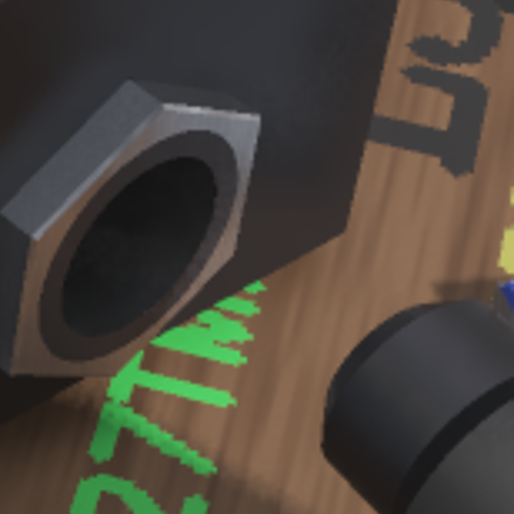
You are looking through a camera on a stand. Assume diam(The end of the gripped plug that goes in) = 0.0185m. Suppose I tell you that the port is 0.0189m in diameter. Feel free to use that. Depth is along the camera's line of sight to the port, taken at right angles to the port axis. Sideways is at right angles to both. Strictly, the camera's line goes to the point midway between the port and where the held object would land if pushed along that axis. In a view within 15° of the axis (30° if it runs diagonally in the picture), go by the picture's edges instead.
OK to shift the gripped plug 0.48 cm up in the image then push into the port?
Not yet. That move goes the wrong way. Swing the gripped plug's tail end 7° up in the image, pivoting on its leading end. Shift the gripped plug 0.48 cm down in the image. Then slide it straight in.
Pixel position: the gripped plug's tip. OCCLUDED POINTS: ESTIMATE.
(386, 363)
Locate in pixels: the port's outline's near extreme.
(96, 216)
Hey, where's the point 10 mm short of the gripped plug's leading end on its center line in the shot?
(471, 444)
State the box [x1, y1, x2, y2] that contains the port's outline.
[60, 156, 215, 335]
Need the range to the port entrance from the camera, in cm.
29.2 cm
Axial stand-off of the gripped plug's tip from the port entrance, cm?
2.45 cm
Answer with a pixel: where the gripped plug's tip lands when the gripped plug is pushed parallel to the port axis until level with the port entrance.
(172, 203)
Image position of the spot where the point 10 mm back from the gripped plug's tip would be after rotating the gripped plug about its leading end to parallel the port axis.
(482, 433)
